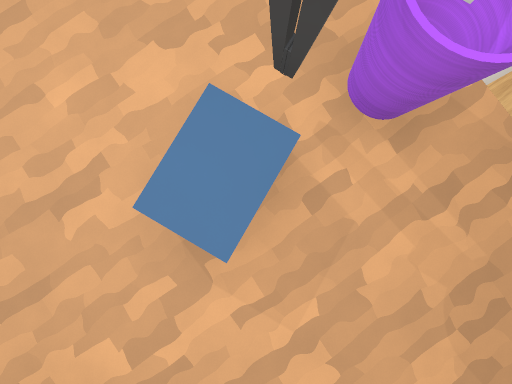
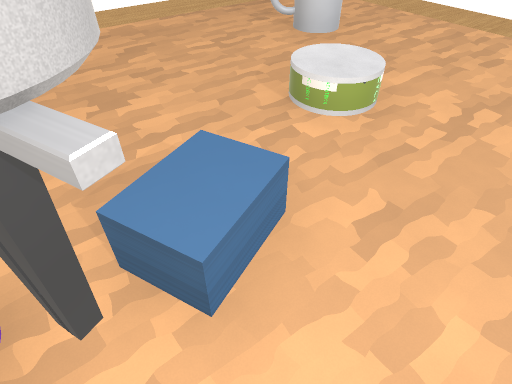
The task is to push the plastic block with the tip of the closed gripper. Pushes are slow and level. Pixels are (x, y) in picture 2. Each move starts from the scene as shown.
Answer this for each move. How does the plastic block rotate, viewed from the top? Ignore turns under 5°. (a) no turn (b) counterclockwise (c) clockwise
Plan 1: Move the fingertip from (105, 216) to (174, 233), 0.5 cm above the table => b
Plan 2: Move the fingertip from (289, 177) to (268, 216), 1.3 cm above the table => c
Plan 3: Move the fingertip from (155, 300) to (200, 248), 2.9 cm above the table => b
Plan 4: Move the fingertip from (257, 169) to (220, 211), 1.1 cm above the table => a
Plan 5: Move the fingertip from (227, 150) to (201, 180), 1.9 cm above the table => b
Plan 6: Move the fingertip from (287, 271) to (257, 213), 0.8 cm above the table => b
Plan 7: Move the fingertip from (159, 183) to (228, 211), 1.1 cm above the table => c
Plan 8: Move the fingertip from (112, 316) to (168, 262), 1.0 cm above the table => a
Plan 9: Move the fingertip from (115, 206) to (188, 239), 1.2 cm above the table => b
